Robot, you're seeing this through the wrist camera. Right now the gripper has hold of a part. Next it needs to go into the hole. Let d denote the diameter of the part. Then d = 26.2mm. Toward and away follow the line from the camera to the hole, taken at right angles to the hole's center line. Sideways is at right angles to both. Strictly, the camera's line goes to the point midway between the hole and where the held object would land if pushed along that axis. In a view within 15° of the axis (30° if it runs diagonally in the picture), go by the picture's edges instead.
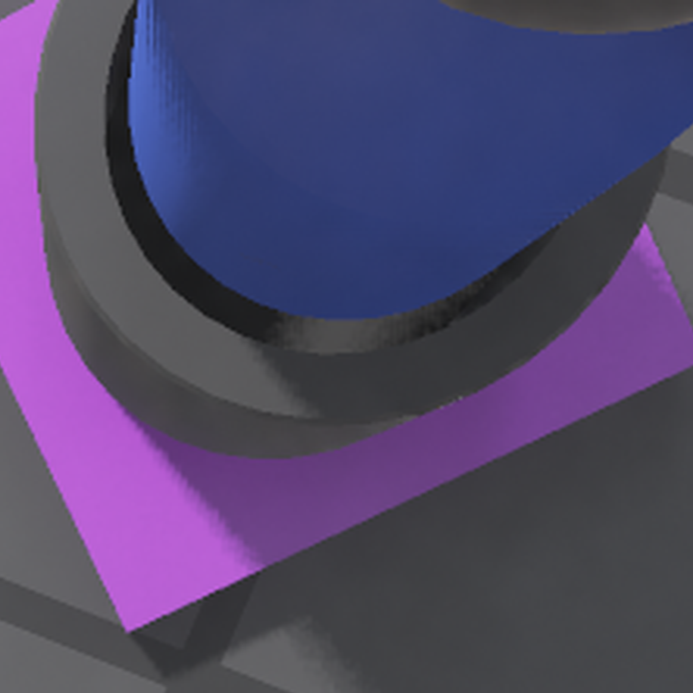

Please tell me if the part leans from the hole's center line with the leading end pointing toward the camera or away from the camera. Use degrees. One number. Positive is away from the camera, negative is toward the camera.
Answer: 0
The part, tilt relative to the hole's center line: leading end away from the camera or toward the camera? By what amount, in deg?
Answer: 0°
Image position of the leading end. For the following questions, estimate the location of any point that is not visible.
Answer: (356, 91)
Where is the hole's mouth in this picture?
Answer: (347, 107)
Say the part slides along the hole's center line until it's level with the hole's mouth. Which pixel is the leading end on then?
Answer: (346, 107)
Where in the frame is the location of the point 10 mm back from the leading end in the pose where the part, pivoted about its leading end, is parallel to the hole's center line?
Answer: (390, 33)
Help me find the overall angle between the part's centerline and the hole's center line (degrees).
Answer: 0°
